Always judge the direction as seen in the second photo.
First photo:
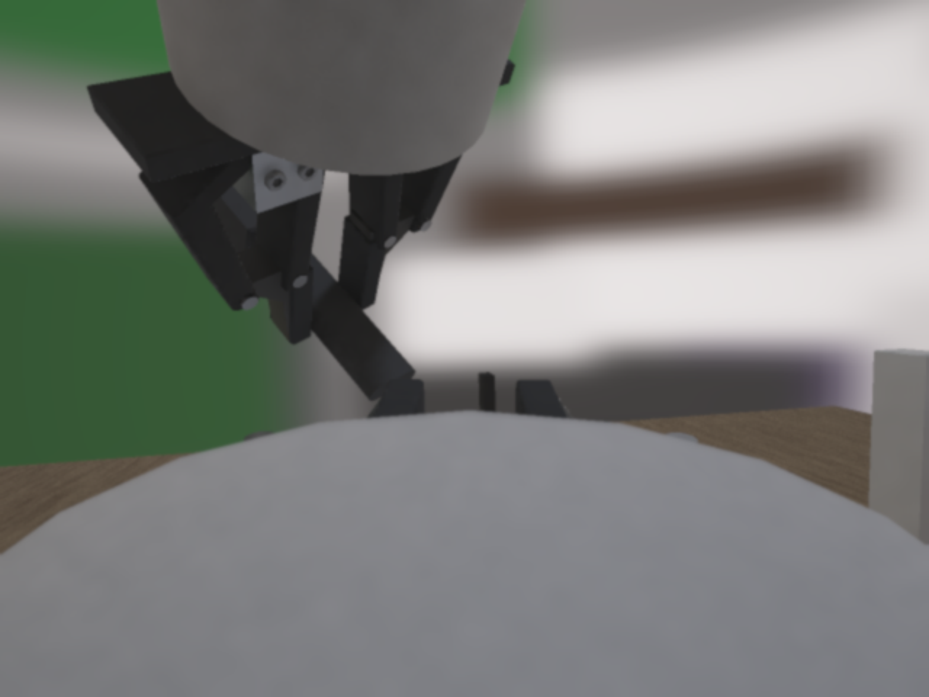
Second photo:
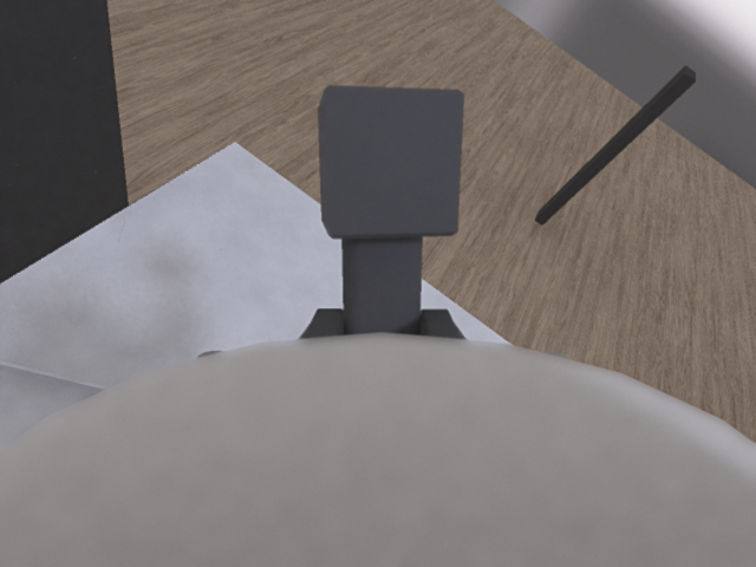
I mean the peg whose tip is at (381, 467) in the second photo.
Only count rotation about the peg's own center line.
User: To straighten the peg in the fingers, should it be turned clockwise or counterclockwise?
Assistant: clockwise
